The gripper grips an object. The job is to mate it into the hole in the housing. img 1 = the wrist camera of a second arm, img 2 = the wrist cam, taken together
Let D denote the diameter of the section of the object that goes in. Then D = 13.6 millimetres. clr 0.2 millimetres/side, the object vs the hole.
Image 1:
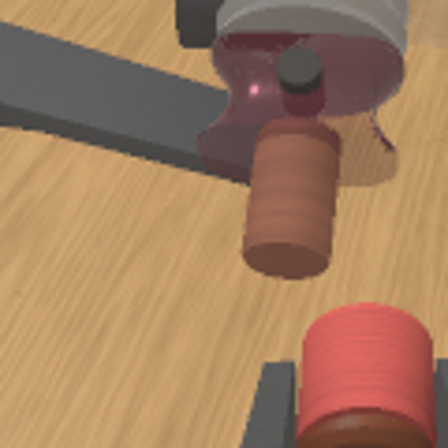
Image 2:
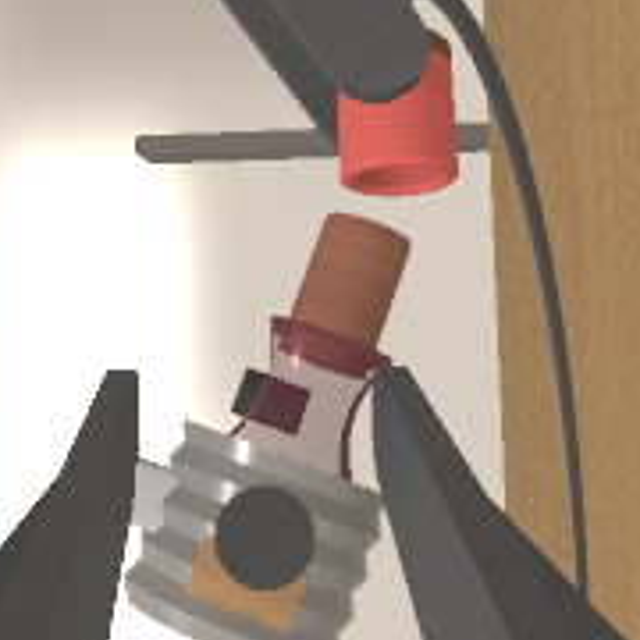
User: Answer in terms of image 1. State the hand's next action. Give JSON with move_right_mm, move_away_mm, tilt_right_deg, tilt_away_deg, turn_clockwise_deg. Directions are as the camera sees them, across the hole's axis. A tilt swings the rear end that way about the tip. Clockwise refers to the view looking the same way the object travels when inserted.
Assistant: {"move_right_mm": 12.9, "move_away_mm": 5.6, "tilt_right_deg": -2, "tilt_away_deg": 21, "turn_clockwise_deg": 0}
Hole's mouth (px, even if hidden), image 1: [367, 346]
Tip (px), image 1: [285, 261]
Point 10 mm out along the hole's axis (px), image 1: [368, 298]
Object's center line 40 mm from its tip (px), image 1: [310, 45]
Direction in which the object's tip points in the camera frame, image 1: [-0.07, 0.87, -0.48]
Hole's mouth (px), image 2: [399, 180]
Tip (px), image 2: [369, 229]
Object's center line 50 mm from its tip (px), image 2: [253, 553]
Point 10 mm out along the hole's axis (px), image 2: [402, 240]
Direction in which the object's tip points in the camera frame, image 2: [0.35, -0.92, 0.19]
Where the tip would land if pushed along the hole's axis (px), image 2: [366, 157]
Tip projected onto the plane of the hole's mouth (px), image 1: [280, 315]
